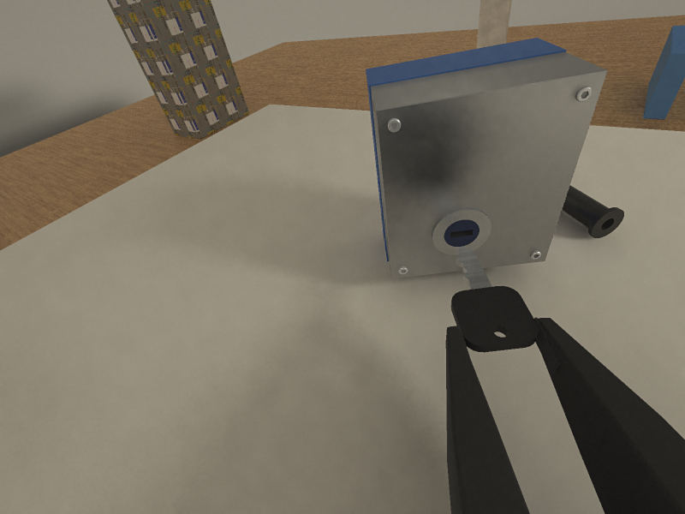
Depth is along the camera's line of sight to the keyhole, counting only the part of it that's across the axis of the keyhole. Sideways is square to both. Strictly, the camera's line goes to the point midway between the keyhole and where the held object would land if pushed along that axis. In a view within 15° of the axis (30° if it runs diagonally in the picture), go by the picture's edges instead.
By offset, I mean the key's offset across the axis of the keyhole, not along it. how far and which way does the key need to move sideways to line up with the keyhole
3 mm right
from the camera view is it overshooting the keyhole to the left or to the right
to the left
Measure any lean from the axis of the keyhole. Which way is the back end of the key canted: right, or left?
It's canted right.
